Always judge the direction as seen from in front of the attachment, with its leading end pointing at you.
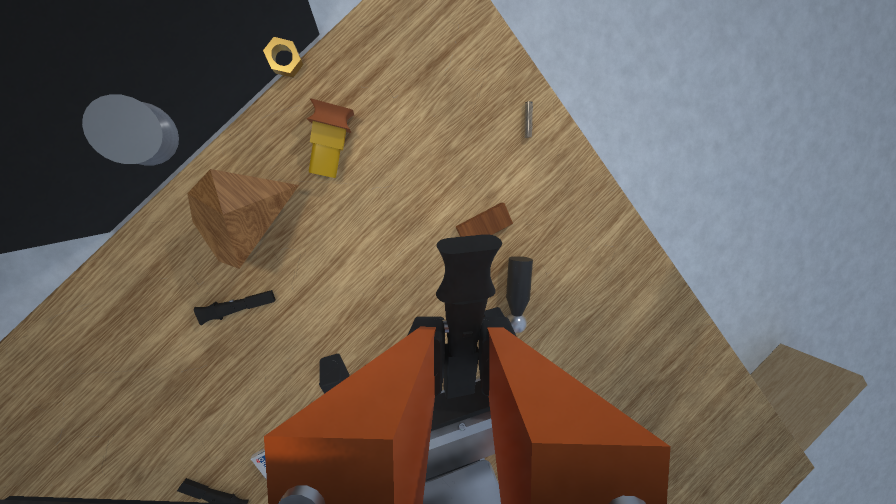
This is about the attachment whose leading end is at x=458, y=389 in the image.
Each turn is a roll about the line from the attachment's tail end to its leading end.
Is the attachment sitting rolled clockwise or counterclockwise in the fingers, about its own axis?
clockwise

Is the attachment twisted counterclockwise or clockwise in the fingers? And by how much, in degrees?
15° clockwise
